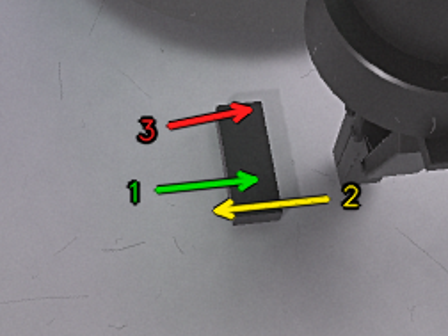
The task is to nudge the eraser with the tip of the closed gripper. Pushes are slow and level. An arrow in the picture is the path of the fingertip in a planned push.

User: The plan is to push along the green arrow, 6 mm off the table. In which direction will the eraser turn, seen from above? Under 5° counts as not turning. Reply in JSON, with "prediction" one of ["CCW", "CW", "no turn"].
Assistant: {"prediction": "CCW"}
